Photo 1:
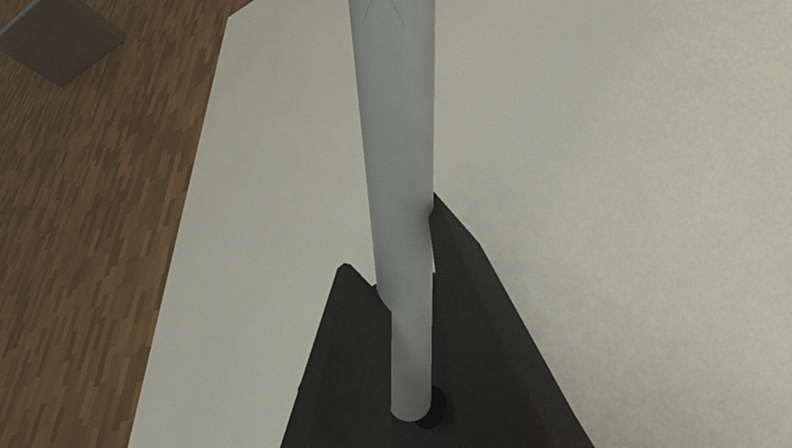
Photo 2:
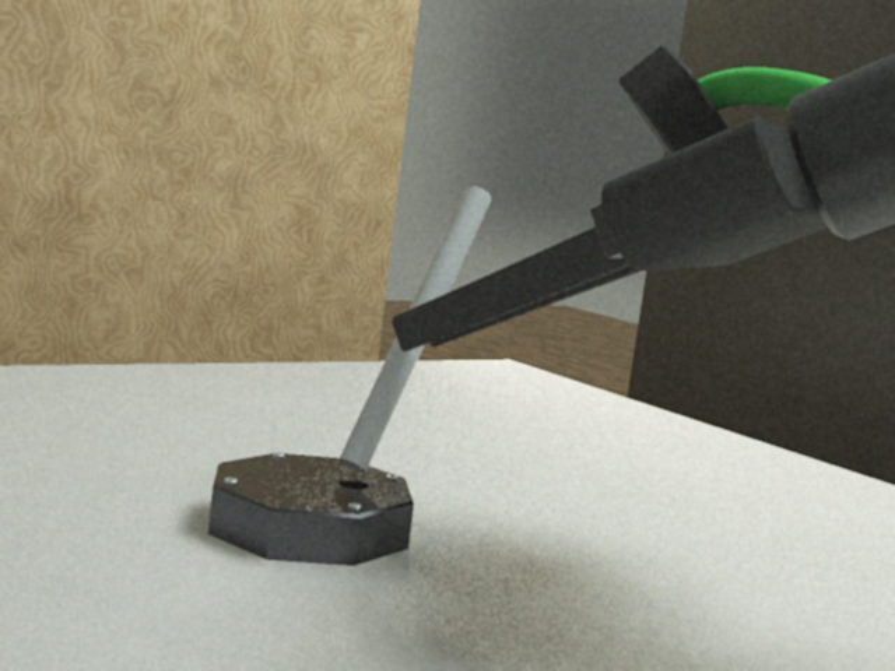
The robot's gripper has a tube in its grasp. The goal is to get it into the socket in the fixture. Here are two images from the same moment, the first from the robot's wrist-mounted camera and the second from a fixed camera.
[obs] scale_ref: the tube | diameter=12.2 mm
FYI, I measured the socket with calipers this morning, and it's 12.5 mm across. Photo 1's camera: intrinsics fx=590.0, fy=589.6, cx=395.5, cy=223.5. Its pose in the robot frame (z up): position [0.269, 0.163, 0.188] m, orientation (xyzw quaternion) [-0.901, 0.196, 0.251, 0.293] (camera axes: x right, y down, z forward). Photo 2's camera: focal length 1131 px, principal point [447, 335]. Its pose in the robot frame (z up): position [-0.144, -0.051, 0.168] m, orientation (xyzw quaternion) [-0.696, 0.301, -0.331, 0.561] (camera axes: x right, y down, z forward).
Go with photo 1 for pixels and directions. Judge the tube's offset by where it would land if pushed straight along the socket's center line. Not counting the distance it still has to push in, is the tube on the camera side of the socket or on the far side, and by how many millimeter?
On the far side, 1.6 mm.
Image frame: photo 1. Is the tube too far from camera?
Yes
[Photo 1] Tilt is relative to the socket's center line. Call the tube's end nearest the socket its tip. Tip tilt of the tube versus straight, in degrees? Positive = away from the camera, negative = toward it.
+25°
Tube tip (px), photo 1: [409, 401]
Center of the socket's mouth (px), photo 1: [428, 407]
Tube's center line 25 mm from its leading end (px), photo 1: [407, 355]
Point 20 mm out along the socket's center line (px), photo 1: [389, 391]
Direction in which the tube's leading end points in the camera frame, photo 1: [0.04, 0.69, 0.73]
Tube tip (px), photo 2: [352, 465]
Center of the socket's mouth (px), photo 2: [353, 484]
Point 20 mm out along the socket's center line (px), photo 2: [359, 436]
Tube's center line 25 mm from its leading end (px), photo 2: [377, 410]
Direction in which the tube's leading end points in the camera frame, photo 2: [-0.38, 0.85, -0.36]
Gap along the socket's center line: 7.8 mm
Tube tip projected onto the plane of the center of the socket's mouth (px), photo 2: [349, 484]
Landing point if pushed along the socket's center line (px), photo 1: [424, 406]
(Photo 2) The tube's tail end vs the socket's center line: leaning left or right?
Right
